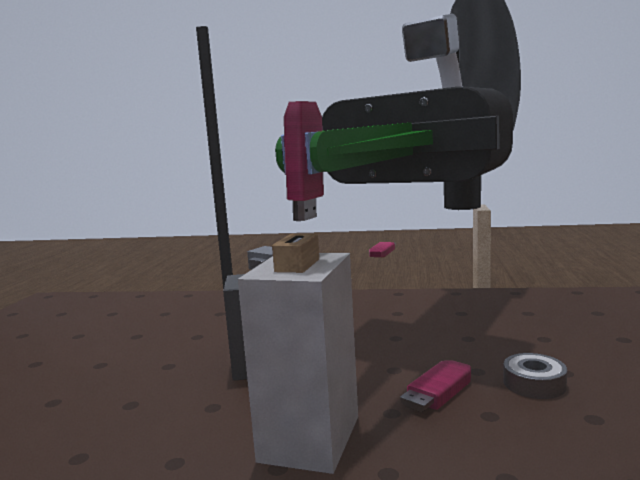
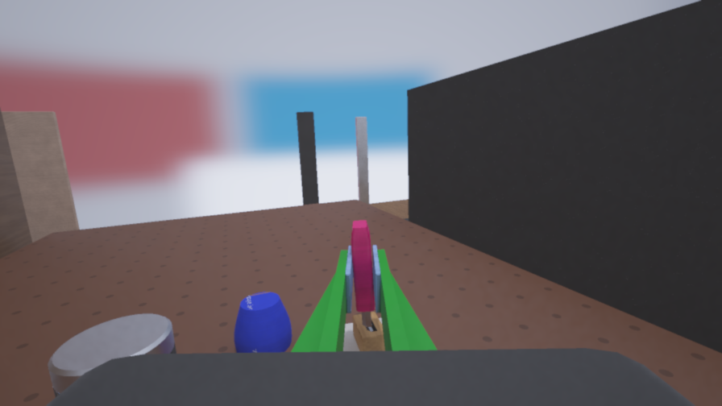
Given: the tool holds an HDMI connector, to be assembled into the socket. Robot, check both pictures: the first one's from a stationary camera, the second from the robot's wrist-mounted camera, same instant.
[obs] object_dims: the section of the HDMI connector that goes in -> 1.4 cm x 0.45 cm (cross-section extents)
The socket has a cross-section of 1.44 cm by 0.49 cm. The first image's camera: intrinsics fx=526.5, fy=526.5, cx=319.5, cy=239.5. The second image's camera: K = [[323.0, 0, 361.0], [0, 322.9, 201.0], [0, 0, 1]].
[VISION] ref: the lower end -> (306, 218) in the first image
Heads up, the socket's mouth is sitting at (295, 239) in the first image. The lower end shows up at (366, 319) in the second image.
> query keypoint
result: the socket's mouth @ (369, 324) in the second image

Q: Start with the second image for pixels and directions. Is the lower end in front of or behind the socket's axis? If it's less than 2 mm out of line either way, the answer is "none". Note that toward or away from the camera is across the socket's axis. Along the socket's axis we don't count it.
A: In front

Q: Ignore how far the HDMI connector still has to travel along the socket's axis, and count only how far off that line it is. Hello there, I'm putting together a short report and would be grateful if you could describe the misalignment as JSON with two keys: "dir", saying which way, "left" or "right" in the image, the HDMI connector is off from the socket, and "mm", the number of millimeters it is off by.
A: {"dir": "left", "mm": 1.0}

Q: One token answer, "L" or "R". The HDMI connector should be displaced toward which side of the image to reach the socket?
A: R

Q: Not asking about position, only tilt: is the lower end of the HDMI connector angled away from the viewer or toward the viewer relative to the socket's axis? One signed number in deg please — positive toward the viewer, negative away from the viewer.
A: -1

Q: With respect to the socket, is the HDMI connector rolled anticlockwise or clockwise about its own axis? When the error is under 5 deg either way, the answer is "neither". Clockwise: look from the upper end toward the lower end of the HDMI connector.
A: Clockwise

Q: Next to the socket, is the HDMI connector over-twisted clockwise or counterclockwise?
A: clockwise

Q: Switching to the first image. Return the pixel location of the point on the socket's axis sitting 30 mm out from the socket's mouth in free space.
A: (290, 168)

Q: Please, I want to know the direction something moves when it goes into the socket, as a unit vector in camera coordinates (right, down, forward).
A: [0.06, 0.98, 0.21]

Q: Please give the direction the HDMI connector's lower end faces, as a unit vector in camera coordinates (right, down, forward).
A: [0.03, 0.98, 0.22]

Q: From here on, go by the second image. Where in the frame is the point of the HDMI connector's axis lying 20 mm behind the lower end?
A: (364, 281)

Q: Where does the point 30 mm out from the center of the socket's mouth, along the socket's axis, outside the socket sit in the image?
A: (367, 270)

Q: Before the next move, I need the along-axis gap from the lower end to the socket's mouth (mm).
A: 7.4 mm

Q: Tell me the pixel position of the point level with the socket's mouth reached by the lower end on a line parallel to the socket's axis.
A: (367, 332)

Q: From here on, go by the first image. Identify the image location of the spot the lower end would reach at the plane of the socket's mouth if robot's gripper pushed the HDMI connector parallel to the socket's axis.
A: (307, 235)

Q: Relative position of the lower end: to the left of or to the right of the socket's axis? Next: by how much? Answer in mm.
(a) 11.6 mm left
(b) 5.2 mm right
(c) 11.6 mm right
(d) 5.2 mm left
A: b

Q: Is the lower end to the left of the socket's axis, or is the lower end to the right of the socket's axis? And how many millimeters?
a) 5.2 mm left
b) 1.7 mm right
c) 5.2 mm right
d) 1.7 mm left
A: c

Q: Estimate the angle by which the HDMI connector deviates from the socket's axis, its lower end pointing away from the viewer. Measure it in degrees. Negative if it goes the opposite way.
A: 1

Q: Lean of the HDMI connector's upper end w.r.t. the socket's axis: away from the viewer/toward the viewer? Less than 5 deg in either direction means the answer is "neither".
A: neither
